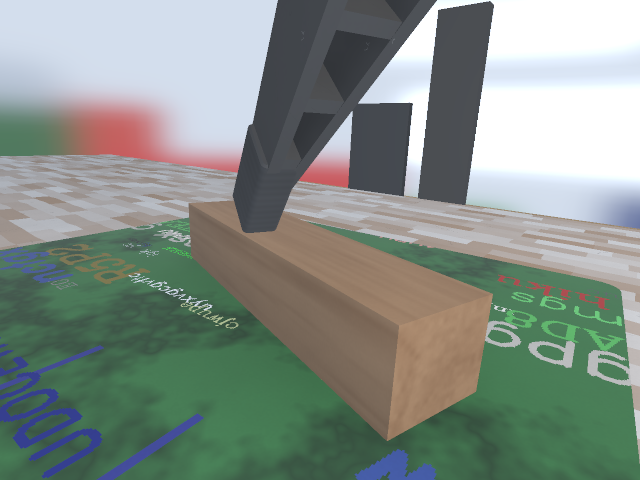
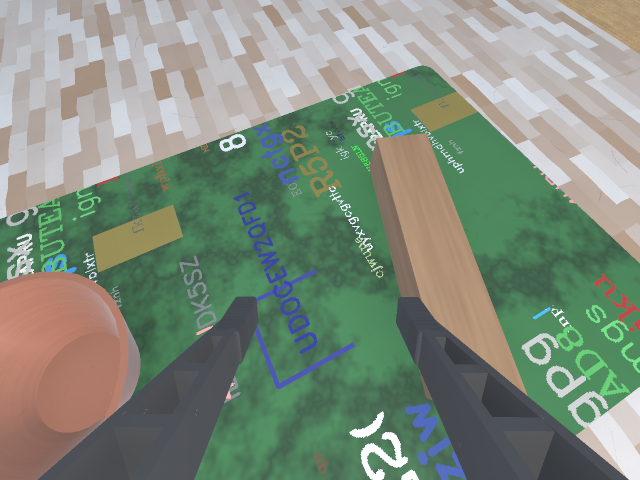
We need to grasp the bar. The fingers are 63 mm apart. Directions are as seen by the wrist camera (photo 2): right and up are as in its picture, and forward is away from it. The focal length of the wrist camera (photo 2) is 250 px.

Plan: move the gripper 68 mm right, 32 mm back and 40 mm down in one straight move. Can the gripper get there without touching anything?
Yes

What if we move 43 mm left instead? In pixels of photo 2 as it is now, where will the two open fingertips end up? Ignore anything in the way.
[162, 310] and [300, 310]

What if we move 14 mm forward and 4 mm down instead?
[264, 310] and [388, 311]

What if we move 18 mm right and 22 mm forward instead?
[300, 298] and [417, 299]

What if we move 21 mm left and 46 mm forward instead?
[243, 289] and [342, 290]

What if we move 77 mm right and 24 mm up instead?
[427, 256] and [567, 256]

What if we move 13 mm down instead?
[257, 337] and [396, 338]

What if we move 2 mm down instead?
[257, 314] and [396, 314]

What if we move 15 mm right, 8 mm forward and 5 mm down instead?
[293, 315] and [423, 315]
